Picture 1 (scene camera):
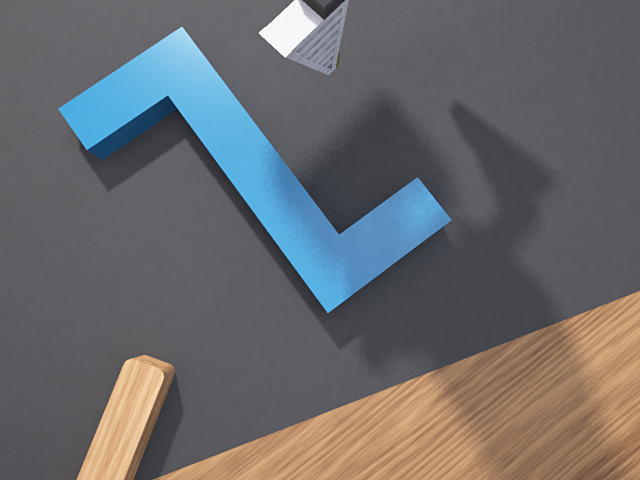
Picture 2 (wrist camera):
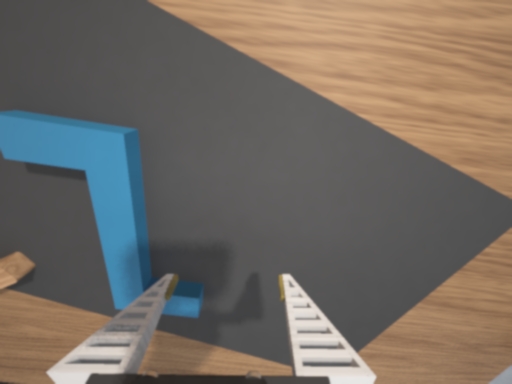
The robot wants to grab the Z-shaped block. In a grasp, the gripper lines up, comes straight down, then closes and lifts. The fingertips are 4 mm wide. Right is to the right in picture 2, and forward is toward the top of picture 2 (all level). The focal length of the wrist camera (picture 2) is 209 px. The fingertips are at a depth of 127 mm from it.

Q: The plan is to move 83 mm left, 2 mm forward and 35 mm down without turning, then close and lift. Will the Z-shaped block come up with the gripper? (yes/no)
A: yes
